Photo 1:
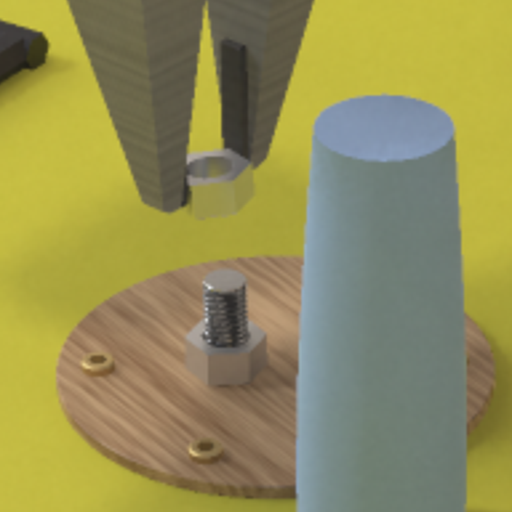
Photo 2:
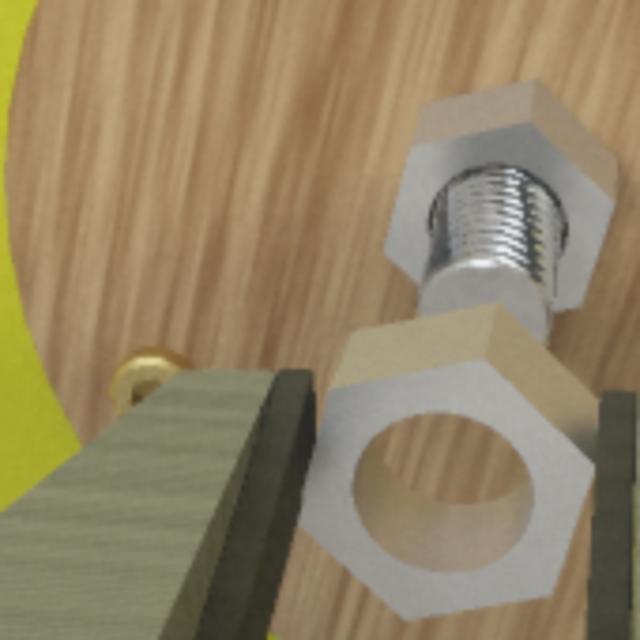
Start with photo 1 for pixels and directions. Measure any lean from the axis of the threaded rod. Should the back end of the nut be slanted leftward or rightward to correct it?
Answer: It should be slanted rightward.
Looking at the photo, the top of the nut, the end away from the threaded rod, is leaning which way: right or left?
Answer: left
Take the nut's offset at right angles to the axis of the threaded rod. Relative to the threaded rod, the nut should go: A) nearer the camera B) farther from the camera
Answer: A
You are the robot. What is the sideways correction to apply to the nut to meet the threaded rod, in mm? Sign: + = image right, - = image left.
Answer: +1.7 mm
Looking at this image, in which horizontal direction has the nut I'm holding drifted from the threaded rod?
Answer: To the left.
